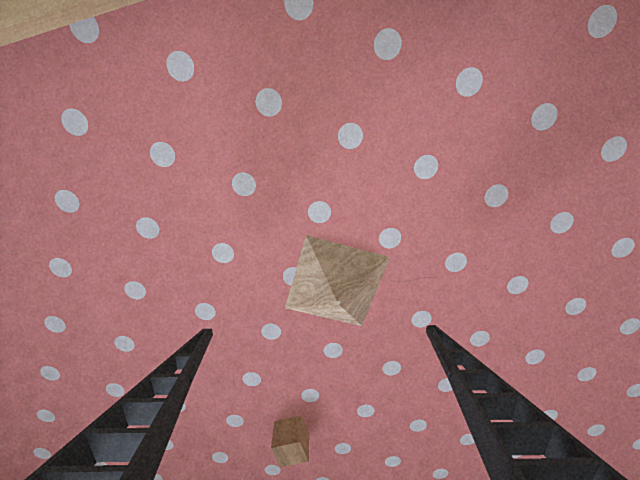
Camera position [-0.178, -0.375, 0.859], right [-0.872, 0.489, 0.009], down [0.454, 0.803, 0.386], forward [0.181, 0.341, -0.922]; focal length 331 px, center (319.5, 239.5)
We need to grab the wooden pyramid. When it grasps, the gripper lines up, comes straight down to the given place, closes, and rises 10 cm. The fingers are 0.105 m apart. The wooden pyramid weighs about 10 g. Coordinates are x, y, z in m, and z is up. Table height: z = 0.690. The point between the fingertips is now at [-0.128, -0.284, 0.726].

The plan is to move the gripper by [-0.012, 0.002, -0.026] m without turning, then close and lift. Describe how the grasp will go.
It slips out of the fingers as they lift.
